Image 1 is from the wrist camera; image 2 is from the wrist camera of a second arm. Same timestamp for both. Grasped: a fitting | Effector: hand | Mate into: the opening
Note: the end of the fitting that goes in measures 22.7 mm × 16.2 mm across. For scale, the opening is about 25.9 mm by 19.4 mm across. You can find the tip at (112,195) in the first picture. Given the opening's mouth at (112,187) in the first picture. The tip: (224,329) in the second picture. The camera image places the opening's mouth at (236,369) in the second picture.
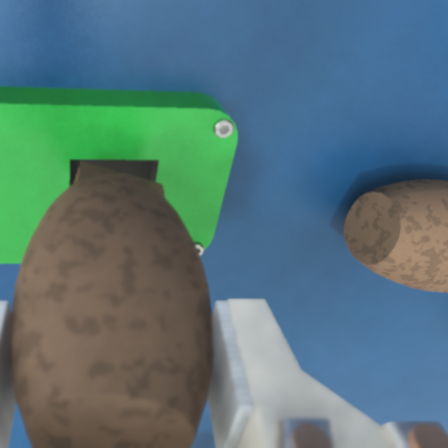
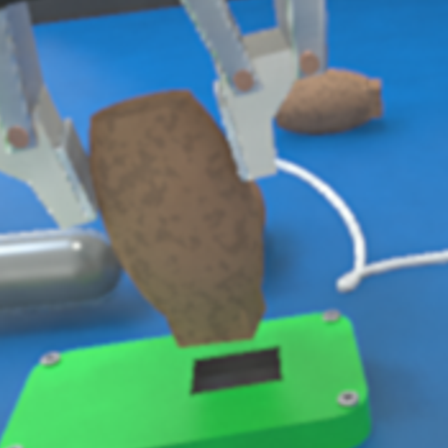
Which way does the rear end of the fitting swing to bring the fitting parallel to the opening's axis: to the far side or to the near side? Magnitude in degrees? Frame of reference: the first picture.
far side, 2 deg

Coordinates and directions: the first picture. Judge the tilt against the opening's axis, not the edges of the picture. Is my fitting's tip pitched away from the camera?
Yes.

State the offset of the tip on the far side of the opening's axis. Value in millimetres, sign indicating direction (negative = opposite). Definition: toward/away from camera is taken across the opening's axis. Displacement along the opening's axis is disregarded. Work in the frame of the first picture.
-5.0

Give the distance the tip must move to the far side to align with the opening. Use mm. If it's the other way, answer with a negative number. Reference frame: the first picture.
5.0

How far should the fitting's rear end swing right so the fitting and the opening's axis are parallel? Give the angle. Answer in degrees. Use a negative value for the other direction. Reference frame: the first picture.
6

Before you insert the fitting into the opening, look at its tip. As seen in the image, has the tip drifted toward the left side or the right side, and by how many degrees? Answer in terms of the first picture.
The right side, 6 degrees

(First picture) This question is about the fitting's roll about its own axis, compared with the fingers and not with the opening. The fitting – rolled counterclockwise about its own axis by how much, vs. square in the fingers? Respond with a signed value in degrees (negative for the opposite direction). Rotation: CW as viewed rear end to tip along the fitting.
-18

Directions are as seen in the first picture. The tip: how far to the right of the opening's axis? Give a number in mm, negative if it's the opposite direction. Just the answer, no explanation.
-0.4

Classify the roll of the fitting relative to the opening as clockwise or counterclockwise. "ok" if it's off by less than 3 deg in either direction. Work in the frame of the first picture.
clockwise

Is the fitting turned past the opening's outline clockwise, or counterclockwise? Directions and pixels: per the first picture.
clockwise
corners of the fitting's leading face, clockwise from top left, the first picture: (82,161), (160,183), (140,226), (67,206)
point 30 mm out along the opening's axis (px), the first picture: (124,258)
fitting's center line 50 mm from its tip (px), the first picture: (111,360)
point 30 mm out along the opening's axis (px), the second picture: (213,275)
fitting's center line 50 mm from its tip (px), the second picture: (160,157)
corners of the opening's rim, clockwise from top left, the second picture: (193,359), (279,345), (282,380), (189,395)
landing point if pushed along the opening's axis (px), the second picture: (232,361)
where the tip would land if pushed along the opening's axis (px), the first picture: (109,173)
